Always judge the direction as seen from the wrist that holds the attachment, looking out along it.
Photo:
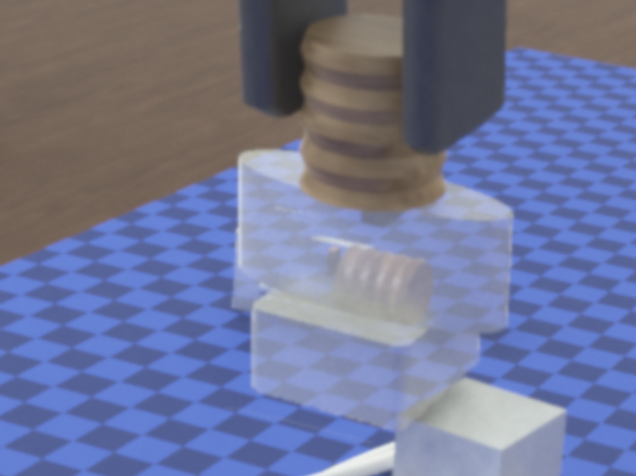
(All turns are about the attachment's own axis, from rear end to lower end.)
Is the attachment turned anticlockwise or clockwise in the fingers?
Anticlockwise
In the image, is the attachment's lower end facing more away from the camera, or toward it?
Away
